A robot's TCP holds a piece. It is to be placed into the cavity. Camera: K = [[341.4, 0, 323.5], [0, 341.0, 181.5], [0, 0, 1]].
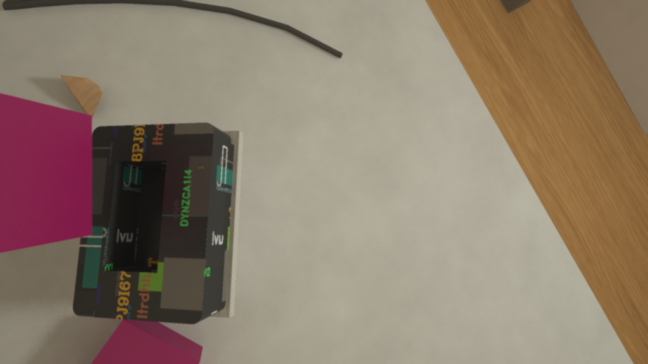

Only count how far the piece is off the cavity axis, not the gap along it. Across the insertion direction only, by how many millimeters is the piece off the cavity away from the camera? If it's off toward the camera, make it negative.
+23.4 mm
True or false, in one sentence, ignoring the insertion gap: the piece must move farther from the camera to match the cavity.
False, it must not move farther from the camera.
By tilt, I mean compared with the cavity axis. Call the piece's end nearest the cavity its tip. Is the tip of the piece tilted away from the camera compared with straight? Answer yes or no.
yes
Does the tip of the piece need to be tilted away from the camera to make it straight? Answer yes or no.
no
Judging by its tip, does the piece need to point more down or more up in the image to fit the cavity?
down
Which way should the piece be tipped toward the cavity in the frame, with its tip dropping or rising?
dropping
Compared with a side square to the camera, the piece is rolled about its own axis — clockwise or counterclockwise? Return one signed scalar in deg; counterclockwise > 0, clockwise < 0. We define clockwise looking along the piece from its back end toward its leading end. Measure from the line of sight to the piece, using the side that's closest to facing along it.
1
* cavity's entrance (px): (135, 215)
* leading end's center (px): (64, 175)
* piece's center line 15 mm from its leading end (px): (32, 174)
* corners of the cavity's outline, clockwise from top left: (116, 161), (166, 160), (157, 273), (104, 270)
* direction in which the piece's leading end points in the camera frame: [0.11, 0.00, 0.99]
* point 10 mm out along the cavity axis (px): (120, 214)
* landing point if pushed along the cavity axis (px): (100, 181)
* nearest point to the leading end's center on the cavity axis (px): (103, 213)
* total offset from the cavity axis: 27.5 mm
